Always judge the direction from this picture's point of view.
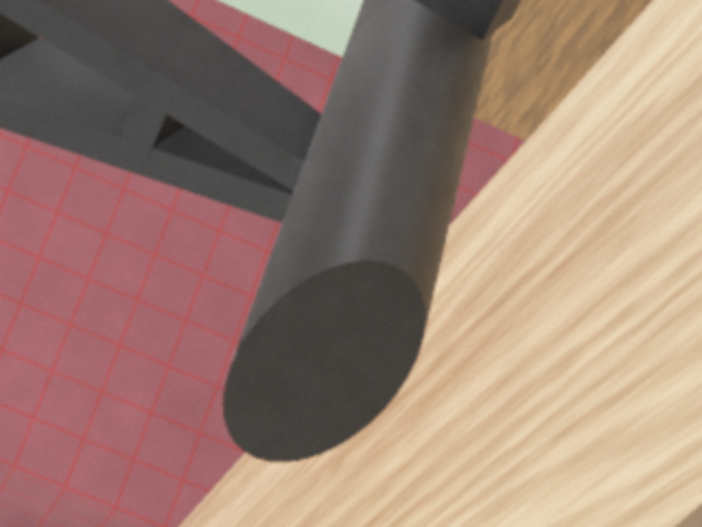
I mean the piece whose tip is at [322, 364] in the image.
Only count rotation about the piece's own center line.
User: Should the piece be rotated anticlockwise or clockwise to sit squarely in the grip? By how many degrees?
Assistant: Anticlockwise, 13°
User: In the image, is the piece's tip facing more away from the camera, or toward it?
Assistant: Toward
